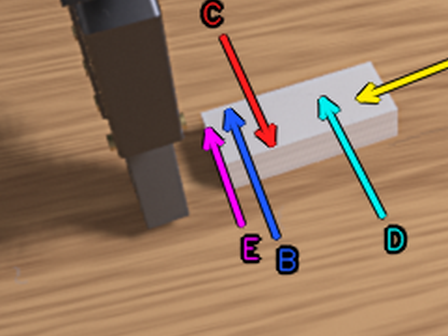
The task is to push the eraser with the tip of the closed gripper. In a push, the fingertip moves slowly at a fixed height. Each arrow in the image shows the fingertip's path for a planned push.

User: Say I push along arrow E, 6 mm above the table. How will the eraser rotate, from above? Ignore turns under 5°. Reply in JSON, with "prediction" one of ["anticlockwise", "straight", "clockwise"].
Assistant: {"prediction": "clockwise"}
